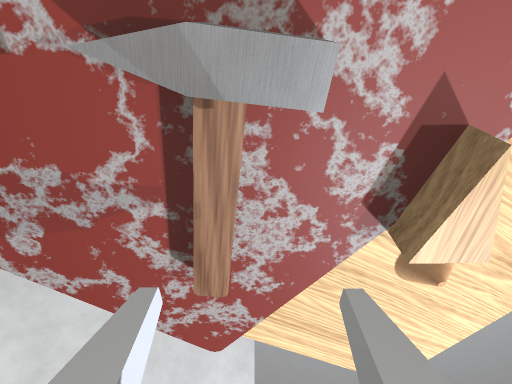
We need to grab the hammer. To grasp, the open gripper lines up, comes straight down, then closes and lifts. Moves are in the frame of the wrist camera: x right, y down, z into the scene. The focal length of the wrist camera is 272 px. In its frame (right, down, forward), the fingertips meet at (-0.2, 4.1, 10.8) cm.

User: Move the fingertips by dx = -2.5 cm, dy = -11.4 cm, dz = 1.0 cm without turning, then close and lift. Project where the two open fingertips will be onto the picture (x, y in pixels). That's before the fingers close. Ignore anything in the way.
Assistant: (110, 21) and (276, 25)

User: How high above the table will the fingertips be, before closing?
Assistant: 1.7 cm

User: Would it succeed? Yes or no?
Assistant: No

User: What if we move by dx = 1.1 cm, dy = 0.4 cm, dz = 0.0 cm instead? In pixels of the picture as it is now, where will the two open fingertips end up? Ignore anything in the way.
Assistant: (187, 304) and (367, 304)

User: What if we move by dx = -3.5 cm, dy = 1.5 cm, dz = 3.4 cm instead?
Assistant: (117, 298) and (255, 298)

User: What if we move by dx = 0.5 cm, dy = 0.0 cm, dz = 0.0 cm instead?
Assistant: (172, 294) and (352, 295)

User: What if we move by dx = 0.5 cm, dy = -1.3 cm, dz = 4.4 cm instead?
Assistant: (197, 241) and (325, 242)

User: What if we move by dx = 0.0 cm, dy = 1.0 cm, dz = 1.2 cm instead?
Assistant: (170, 307) and (332, 307)

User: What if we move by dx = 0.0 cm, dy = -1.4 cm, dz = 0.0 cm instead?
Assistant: (160, 259) and (341, 260)

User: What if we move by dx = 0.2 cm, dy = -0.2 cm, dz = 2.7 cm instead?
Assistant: (183, 269) and (327, 270)
